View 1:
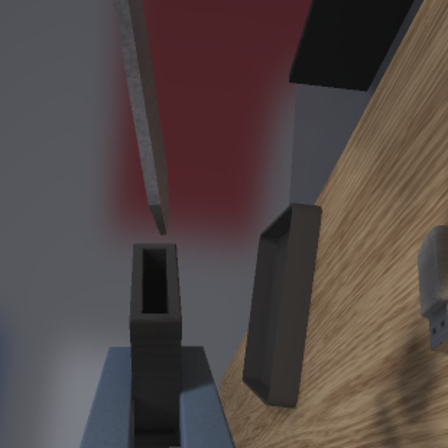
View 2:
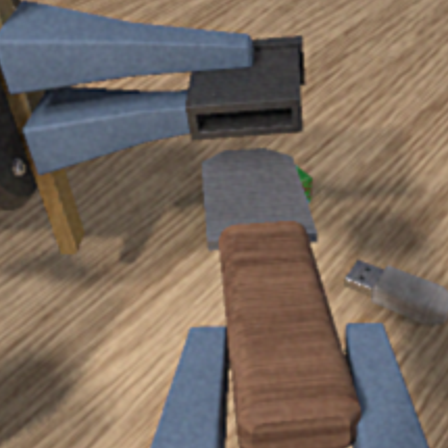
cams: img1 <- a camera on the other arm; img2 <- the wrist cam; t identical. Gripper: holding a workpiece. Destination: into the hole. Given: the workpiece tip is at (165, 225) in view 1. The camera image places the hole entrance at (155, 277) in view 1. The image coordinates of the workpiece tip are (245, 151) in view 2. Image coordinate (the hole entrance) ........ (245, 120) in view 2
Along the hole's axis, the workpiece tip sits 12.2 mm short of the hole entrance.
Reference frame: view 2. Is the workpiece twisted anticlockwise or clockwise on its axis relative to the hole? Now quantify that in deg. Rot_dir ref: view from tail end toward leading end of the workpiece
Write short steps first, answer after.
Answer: Across its leading end, its midline runs from (224, 152) to (265, 150)
Matched to the hole, that would run from (224, 153) to (265, 148)
So it's rolled about 4° clockwise
Answer: 4° clockwise

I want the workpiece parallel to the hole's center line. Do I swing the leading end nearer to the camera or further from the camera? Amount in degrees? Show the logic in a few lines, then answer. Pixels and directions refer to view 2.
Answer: If it were straight, the workpiece would be seen about 31° from end-on
It's seen about 21° from end-on
Its tail end leans 31 - 21 = 10° nearer to the camera, so its leading end points further from the camera
Answer: 10° nearer

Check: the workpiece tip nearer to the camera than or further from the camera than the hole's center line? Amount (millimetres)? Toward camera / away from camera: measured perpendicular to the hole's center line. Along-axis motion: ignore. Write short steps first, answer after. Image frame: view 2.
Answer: View 2: leading end at (245, 151), hole at (245, 120)
View 1: leading end at (165, 225), hole at (155, 277)
Let g be the gap along the axis, d the offset away from view 2's camera, and s the offset to the right in view 2
s ≈ 0.4 mm
In view 2 it looks 7.6 mm out along the axis: 0.48 g + 0.88 d = 7.6
In view 1 it looks 10.3 mm out along the axis: 0.85 g - 0.09 d + 0.53 s = 10.3
Solving: g = 12.1 mm, d = 2.0 mm
Answer: 2.0 mm further

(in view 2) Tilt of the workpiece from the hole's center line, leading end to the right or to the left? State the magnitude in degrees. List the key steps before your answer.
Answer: Leading end at (245, 151)
50 mm back along its center line: (263, 242)
If it were straight, that would be at (239, 276)
The difference has a component of 21.9 px to the right
At about 4.9 px/mm, that's 21.9 / 4.9 = 4.5 mm
Its tail end leans asin(4.5 / 50) = 5° that way, so its leading end points to the left
Answer: 5° left

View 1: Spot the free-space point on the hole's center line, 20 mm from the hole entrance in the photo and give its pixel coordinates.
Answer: (154, 187)

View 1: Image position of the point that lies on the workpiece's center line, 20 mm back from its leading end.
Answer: (148, 118)

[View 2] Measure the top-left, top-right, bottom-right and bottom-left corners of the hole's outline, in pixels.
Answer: (195, 115), (292, 107), (293, 125), (198, 132)

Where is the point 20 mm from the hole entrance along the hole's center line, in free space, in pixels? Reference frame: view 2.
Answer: (243, 160)

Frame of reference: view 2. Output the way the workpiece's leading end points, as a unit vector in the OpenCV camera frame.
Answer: [-0.13, -0.56, 0.82]

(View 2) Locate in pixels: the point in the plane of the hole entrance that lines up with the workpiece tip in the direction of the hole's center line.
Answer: (246, 127)

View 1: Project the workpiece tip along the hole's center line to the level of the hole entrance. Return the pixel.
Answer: (165, 277)

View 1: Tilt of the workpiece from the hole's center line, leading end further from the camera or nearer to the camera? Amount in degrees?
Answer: 7° nearer

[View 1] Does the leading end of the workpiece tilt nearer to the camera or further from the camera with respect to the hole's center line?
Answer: Nearer
